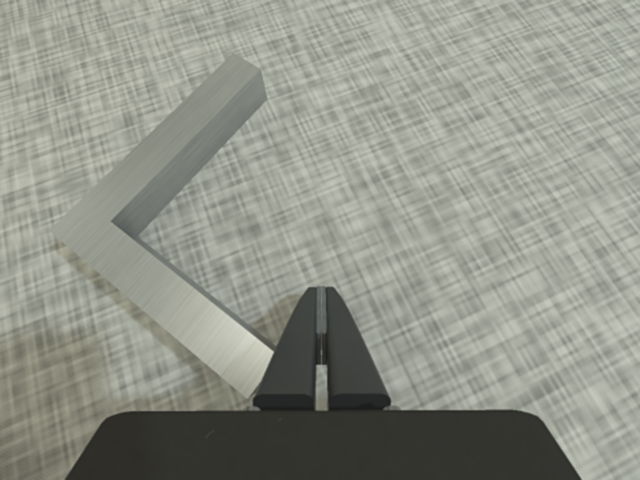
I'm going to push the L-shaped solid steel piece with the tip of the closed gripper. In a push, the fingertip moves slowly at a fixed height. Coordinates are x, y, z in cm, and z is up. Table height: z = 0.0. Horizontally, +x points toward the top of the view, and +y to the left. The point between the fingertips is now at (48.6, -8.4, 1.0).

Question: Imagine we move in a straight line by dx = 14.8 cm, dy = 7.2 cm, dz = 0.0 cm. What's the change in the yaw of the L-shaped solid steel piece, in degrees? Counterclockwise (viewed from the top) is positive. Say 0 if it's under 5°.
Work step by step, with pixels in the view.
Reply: The push goes from (321, 300) to (196, 42).
In the view, it goes mostly up.
The center of mass is at (178, 214).
The push's line passes right of the center of mass.
Pushing up, right of the center of mass, turns it counterclockwise.
Answer: 29
